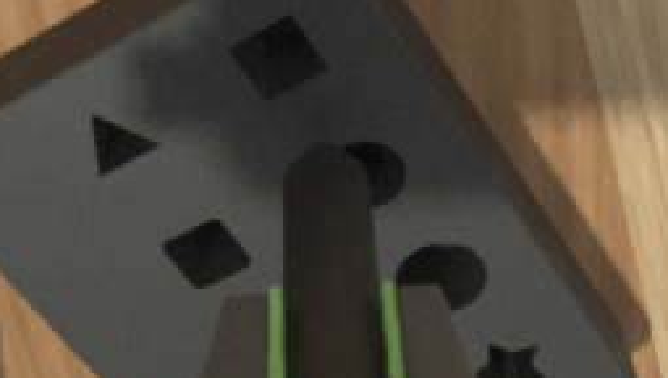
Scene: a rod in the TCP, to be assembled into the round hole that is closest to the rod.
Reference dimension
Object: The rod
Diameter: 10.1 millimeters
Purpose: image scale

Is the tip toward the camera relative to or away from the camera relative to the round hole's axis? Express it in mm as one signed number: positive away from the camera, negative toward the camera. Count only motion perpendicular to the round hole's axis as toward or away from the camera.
-5.1
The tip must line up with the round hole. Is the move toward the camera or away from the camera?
Away
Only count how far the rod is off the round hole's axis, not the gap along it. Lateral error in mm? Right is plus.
-4.6 mm
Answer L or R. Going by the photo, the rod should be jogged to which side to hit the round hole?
R
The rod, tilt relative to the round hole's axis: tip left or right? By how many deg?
0°
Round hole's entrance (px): [364, 175]
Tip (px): [324, 156]
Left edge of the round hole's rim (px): [322, 178]
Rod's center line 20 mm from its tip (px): [330, 259]
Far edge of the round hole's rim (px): [366, 209]
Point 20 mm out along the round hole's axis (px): [373, 277]
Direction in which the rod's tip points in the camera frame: [-0.04, -0.38, 0.93]
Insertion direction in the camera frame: [-0.04, -0.38, 0.93]
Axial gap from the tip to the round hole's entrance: 2.6 mm
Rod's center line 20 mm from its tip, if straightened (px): [330, 259]
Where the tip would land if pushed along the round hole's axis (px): [324, 144]
